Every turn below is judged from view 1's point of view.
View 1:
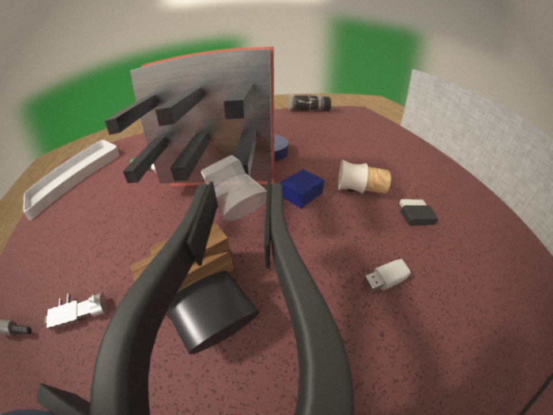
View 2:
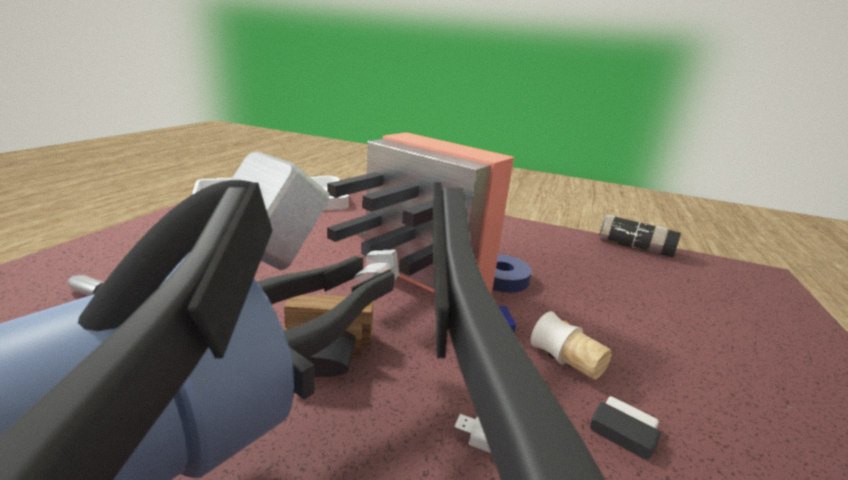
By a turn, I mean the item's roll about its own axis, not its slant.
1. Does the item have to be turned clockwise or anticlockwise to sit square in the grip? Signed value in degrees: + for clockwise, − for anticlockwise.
18.8
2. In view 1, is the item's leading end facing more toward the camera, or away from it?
away
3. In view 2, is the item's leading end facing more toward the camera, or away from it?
away
